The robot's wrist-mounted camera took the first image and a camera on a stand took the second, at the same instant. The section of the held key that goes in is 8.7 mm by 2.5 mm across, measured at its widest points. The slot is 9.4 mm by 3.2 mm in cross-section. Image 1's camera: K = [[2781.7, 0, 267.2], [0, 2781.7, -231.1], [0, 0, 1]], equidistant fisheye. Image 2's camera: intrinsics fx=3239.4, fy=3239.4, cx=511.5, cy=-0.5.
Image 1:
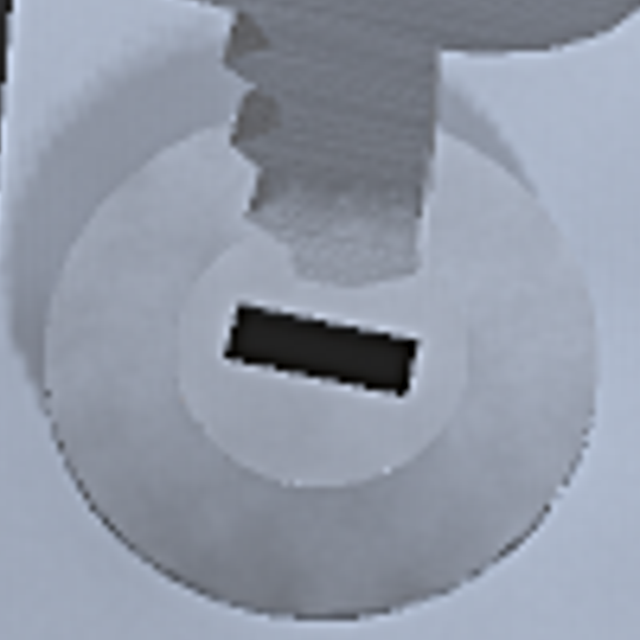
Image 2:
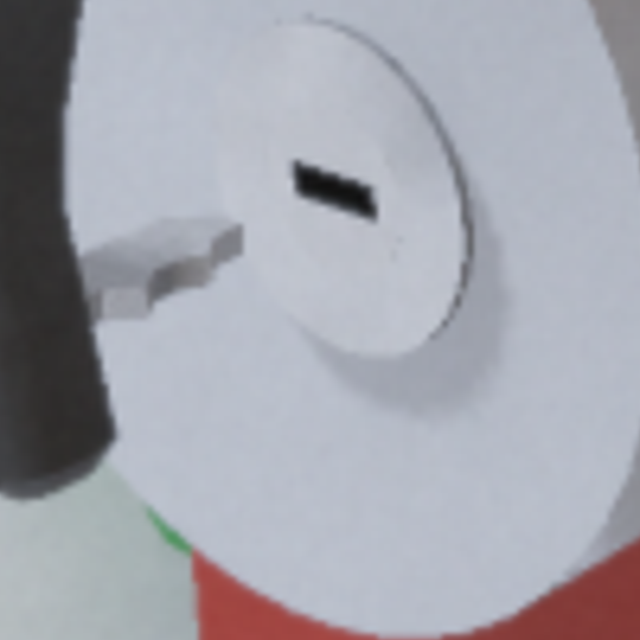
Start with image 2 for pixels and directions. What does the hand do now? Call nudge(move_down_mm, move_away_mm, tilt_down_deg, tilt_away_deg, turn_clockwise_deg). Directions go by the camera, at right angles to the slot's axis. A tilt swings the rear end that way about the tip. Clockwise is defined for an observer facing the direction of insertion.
nudge(0.1, -0.1, 0, 0, 0)
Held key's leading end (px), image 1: (327, 259)
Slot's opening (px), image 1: (321, 349)
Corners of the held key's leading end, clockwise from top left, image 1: (306, 229), (360, 240), (348, 288), (293, 277)
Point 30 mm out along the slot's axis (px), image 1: (327, 58)
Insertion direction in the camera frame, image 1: [0.01, 0.58, 0.82]
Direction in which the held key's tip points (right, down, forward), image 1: [0.01, 0.58, 0.82]
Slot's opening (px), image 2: (334, 190)
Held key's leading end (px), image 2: (230, 234)
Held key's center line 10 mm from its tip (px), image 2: (132, 278)
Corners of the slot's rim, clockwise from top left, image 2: (291, 158), (375, 185), (377, 223), (294, 195)
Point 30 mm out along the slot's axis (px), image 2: (41, 321)
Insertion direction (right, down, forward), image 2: [0.67, -0.28, 0.69]
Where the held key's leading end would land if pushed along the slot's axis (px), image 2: (332, 189)
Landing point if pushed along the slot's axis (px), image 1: (325, 351)
